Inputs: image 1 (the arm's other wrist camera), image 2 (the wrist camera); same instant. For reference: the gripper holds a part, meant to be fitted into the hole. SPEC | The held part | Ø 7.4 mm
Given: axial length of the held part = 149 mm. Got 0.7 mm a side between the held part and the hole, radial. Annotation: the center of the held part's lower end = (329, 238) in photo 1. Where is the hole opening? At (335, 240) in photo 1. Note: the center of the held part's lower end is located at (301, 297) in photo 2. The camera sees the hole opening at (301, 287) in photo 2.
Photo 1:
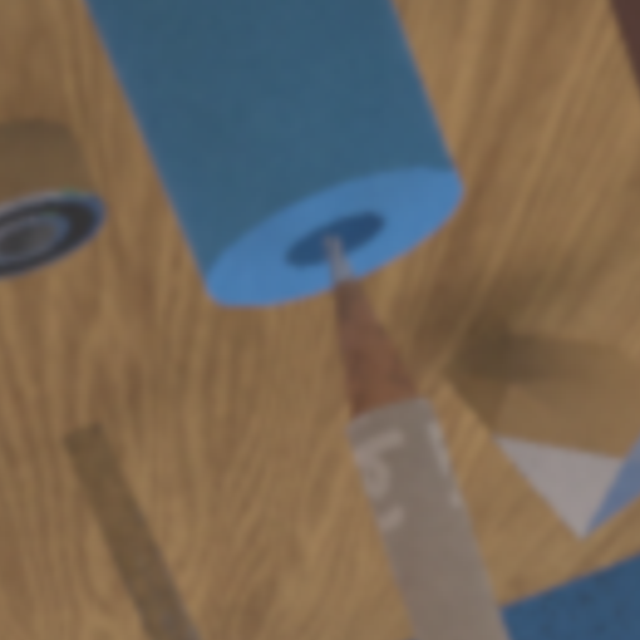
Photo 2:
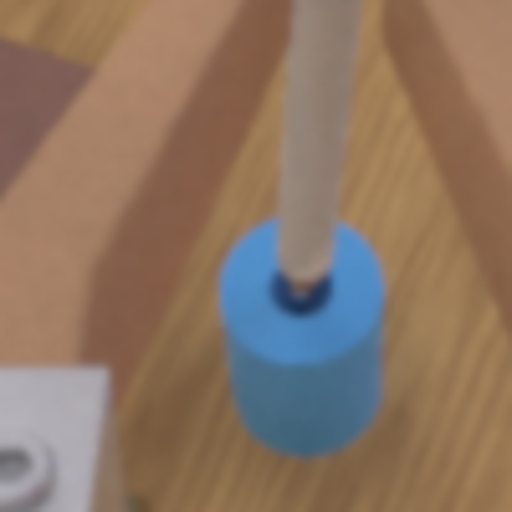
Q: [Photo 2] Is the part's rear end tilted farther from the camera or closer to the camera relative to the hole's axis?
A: Closer

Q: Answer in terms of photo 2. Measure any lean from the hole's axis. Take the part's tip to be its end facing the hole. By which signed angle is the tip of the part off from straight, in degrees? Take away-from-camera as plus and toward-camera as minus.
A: +2.5°

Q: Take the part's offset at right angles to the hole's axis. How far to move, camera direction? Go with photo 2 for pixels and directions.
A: 2 mm away from the camera.

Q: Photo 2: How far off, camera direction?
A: 2 mm too close to the camera.

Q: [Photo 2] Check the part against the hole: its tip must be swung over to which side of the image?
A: Right

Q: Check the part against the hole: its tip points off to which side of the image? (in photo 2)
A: Left

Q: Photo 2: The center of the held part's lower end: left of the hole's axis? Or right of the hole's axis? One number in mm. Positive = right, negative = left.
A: 0
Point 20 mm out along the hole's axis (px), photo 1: (438, 498)
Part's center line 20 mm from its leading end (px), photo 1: (417, 504)
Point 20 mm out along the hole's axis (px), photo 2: (296, 215)
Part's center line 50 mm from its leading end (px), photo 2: (316, 114)
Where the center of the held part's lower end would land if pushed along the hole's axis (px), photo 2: (301, 298)
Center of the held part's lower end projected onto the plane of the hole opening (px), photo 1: (328, 235)
